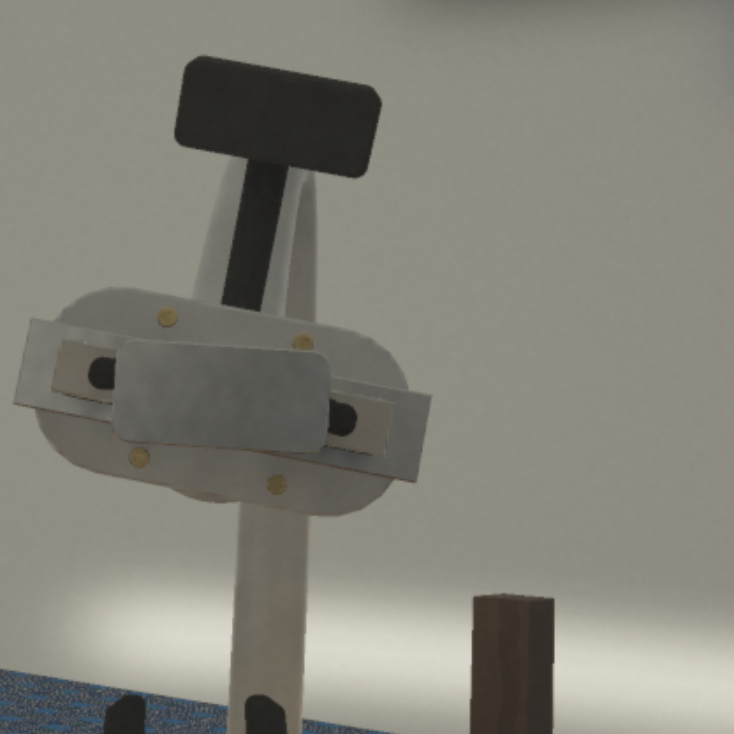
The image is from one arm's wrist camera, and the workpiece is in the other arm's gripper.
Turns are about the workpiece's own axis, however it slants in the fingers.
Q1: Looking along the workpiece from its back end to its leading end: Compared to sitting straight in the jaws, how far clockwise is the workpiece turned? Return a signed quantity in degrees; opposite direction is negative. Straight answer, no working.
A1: +7
